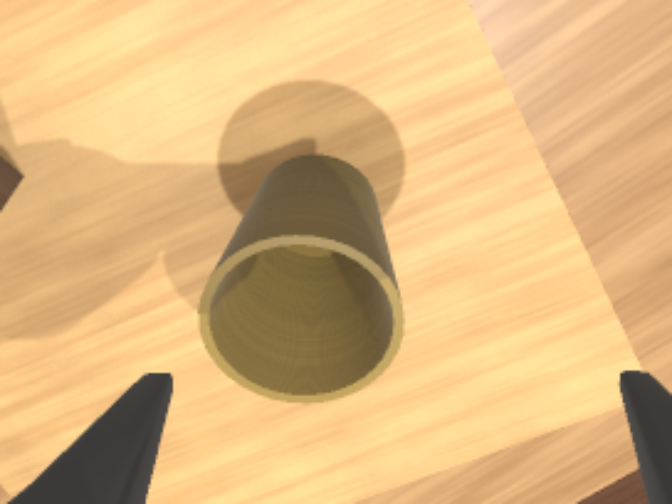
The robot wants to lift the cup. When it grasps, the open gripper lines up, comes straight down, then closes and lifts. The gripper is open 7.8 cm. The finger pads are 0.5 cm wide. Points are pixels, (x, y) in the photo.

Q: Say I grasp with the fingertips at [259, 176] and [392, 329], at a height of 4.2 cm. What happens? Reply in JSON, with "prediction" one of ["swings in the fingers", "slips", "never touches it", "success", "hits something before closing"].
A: {"prediction": "success"}
